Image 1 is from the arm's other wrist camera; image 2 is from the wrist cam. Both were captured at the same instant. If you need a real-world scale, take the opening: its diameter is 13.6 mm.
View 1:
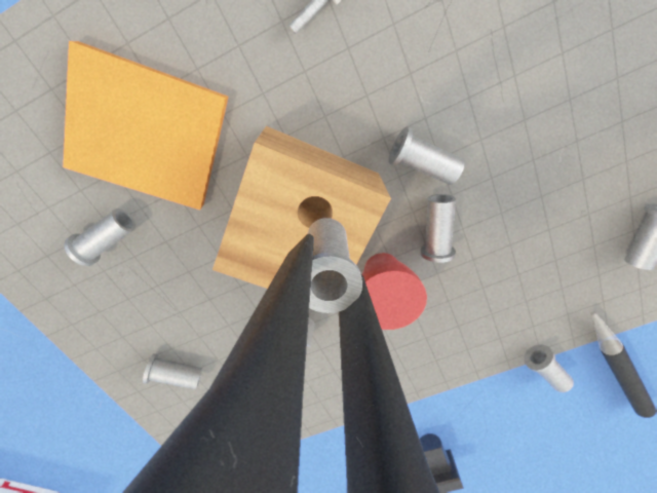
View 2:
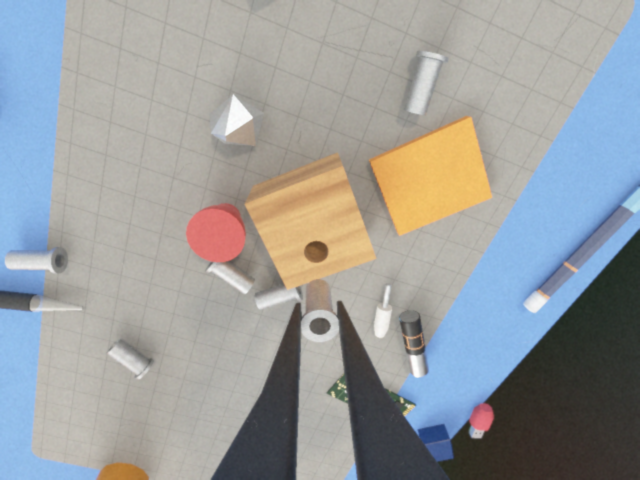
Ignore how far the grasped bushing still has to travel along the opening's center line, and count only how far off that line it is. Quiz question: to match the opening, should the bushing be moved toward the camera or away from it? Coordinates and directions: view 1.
Away from it
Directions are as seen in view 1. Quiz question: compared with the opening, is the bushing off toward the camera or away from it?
Toward it
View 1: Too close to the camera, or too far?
Too close.
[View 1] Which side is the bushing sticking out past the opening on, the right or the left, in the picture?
right
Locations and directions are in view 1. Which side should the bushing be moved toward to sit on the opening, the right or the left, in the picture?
left
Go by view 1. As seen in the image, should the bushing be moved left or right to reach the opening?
Left
